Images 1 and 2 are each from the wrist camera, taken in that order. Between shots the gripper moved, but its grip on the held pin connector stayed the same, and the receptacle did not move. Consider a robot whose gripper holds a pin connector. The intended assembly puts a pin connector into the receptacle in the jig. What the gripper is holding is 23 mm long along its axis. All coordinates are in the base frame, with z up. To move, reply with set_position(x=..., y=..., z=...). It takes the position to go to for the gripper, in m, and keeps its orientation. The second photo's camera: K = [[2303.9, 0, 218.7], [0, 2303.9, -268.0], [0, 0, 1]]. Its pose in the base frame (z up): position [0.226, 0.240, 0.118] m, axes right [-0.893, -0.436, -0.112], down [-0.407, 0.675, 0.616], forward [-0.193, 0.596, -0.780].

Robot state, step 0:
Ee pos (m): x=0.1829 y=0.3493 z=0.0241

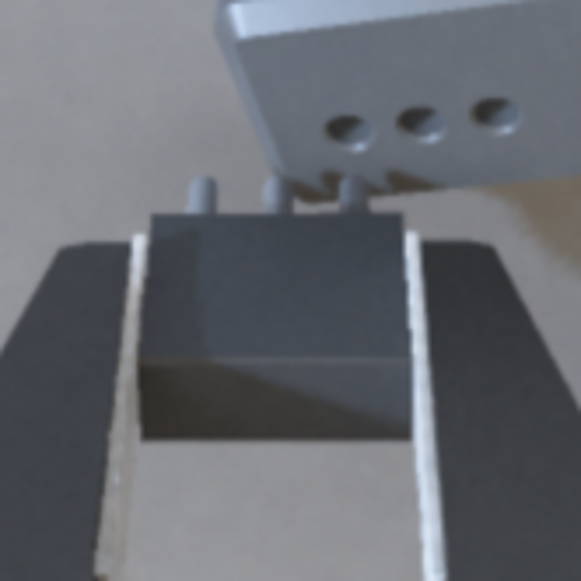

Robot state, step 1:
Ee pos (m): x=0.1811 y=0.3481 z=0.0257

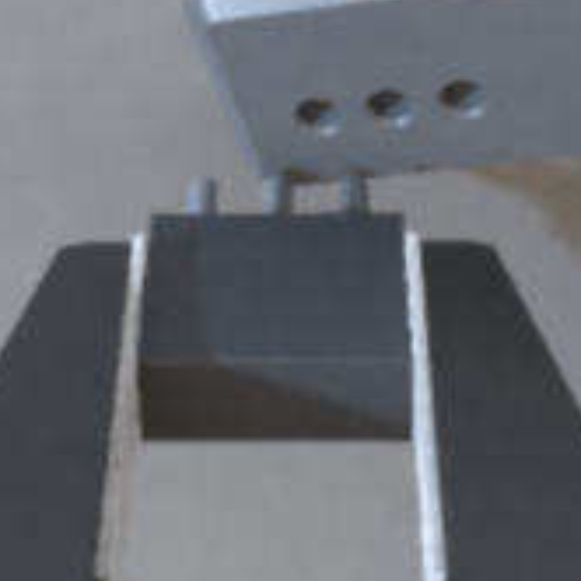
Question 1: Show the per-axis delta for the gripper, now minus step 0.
x=-0.0018 y=-0.0012 z=0.0016
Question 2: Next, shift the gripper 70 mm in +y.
set_position(x=0.1811, y=0.4181, z=0.0257)
